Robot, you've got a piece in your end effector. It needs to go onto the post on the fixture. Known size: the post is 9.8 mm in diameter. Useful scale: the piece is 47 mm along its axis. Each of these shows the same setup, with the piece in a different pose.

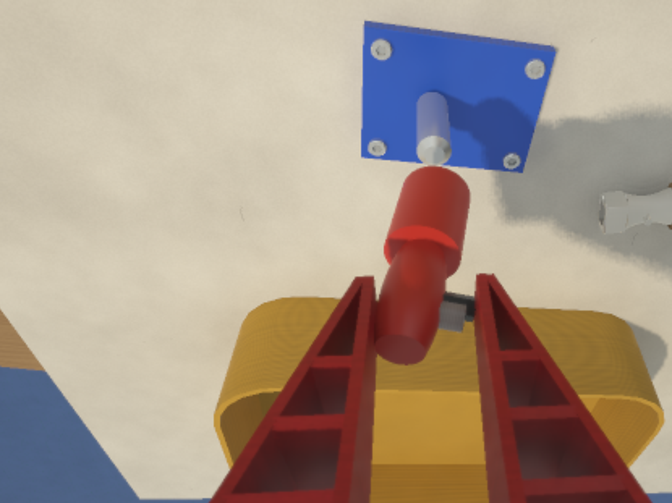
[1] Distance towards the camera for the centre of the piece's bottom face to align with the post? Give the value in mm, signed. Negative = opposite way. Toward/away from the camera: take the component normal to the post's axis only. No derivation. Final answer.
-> -2.8
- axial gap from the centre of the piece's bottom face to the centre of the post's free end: 22.1 mm

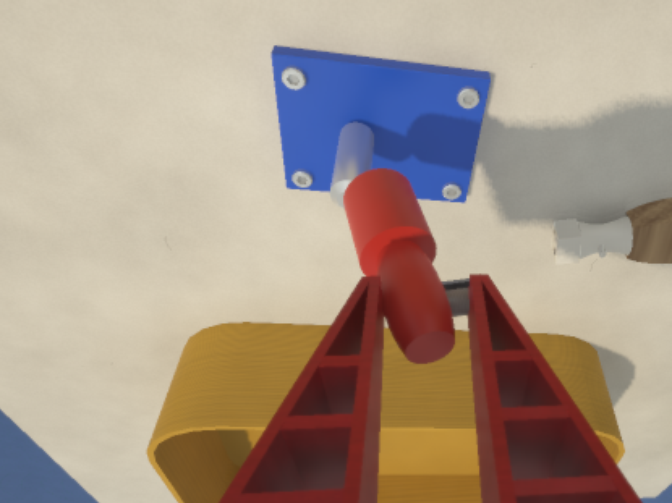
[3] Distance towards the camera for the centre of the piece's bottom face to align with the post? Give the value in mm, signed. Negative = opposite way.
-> -5.4
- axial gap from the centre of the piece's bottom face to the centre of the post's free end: 3.7 mm

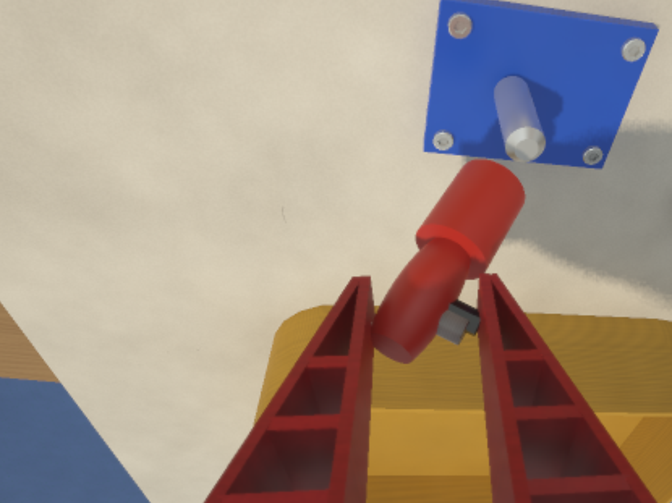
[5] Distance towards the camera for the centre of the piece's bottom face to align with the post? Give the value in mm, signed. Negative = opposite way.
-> 2.8
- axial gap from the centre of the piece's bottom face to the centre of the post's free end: 7.6 mm

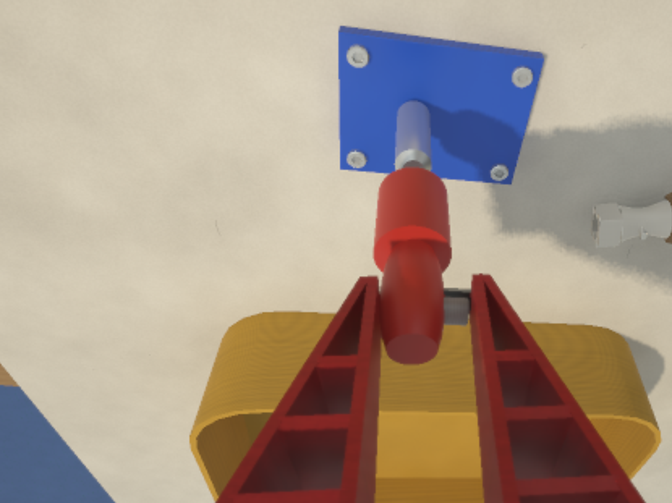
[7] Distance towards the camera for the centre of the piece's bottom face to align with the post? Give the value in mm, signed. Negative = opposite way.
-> 0.0
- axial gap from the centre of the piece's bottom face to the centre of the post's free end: 11.3 mm

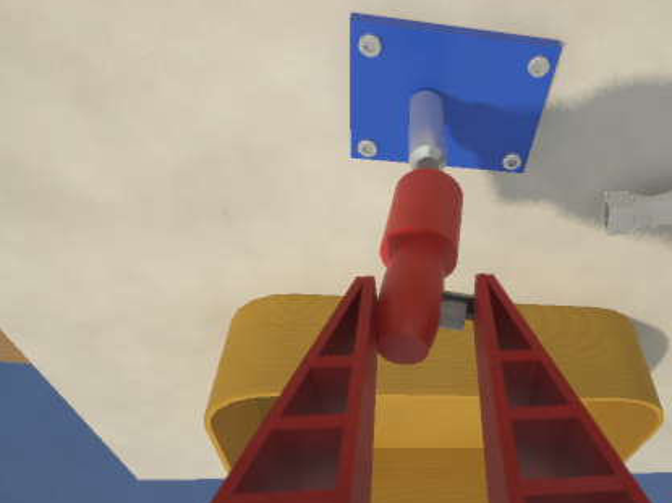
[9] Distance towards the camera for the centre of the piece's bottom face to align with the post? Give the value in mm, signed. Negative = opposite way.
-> 1.4
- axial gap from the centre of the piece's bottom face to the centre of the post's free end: 10.3 mm

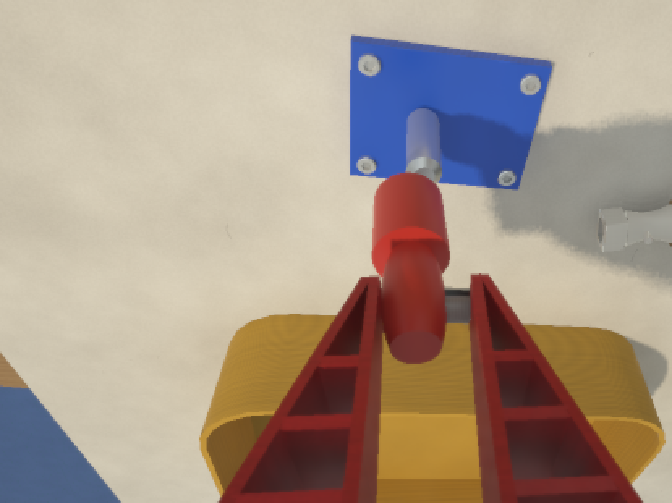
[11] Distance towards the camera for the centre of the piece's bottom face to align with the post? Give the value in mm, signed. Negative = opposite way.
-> -0.8
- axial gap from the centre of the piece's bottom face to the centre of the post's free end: 12.0 mm

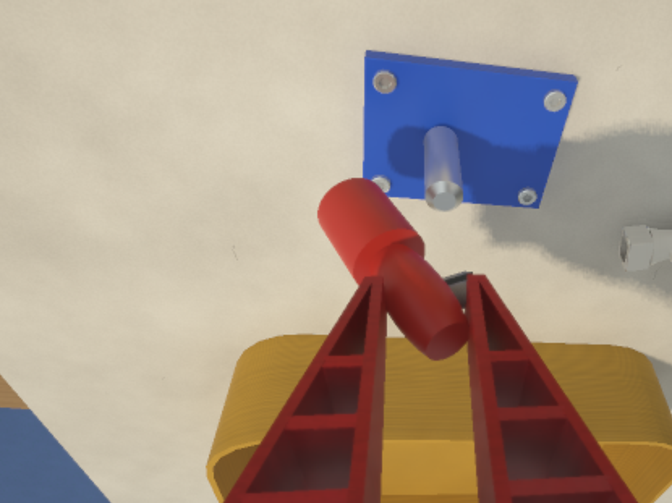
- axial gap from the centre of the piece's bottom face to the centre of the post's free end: 3.9 mm

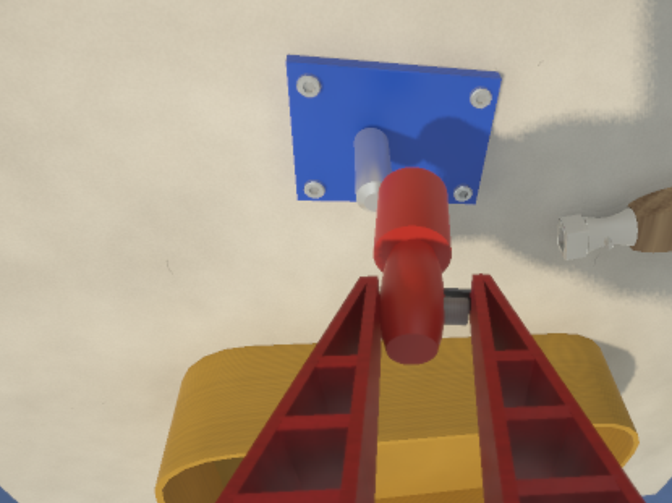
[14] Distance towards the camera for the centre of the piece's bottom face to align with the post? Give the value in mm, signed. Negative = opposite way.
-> -2.9
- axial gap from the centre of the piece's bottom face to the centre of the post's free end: 2.6 mm
